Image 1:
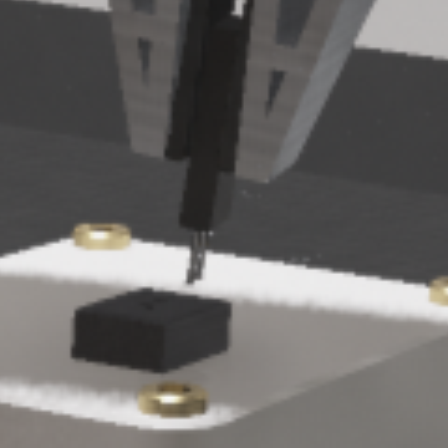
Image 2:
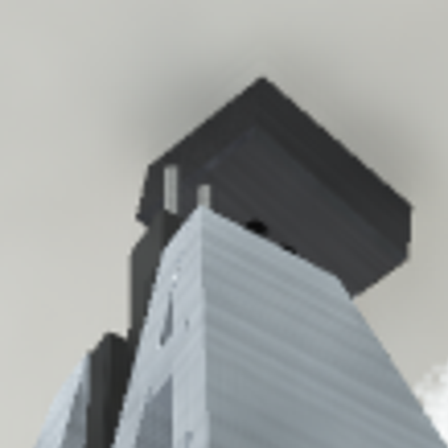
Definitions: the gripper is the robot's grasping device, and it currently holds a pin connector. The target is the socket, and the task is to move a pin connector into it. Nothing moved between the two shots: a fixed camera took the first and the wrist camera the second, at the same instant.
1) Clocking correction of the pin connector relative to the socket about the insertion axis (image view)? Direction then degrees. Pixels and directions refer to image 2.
CW 11 deg

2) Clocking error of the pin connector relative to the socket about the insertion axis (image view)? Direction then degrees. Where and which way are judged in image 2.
CCW 11 deg

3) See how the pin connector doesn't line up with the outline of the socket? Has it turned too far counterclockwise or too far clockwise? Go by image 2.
counterclockwise

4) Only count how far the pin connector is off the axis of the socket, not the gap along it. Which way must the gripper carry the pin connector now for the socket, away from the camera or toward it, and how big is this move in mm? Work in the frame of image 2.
Away from the camera, 4 mm.

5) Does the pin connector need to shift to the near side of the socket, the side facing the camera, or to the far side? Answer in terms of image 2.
far

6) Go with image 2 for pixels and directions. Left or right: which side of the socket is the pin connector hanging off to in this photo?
left

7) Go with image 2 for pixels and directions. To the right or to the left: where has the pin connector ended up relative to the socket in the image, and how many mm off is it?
To the left, 6 mm
